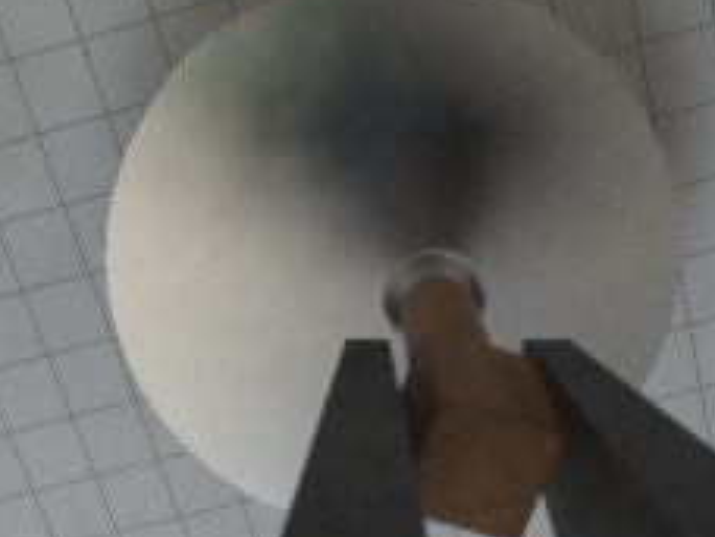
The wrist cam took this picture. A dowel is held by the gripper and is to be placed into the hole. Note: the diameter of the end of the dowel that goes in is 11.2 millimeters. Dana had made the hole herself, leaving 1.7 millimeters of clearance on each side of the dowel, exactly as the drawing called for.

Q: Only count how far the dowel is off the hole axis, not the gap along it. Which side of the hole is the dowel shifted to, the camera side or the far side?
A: The camera side, 1.0 mm.
